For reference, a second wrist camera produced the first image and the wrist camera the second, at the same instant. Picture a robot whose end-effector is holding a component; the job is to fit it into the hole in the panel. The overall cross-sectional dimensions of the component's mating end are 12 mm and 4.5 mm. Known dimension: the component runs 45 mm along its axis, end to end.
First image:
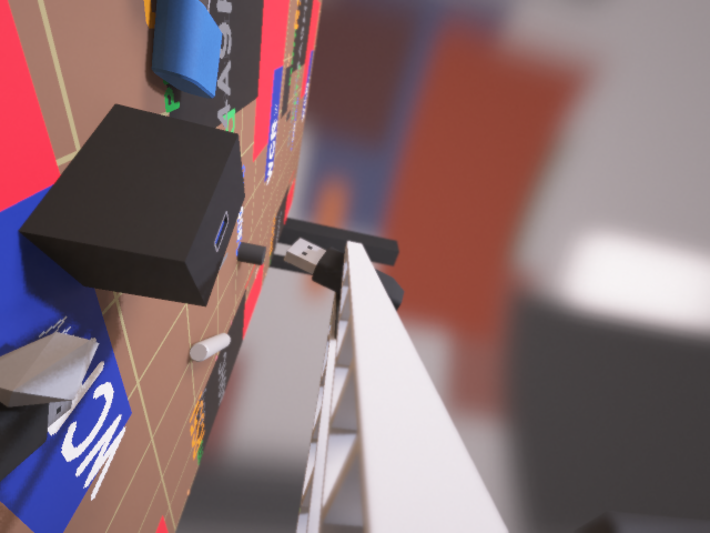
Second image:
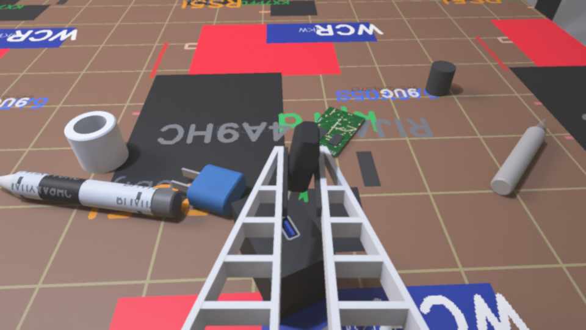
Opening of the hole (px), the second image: [287, 227]
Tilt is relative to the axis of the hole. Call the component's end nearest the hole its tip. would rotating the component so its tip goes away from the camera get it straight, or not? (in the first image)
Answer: no
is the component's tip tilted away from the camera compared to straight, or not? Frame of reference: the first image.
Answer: yes
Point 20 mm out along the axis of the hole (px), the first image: [278, 242]
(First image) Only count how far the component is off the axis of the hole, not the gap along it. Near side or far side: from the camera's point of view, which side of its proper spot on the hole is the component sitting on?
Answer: Far side
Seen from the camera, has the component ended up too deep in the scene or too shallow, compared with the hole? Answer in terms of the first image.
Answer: Too deep
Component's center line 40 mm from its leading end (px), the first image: [387, 295]
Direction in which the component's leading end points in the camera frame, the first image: [-0.90, -0.44, 0.02]
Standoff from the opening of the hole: 25 mm
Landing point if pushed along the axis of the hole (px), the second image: [293, 224]
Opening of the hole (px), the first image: [221, 231]
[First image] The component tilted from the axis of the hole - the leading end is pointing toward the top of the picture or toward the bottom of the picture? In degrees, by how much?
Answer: Up, 14.9°
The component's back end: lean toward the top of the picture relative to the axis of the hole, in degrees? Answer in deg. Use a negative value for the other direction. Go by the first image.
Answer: -14.9
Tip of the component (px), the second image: [293, 189]
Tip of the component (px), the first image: [292, 248]
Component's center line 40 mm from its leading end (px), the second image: [307, 139]
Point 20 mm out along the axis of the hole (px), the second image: [287, 200]
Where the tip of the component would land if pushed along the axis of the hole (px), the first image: [223, 234]
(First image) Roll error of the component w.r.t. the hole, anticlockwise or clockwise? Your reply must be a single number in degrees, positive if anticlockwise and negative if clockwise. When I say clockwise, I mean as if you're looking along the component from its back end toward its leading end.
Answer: -26.7
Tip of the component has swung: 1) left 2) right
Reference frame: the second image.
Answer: 1
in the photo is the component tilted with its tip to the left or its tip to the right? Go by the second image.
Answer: left
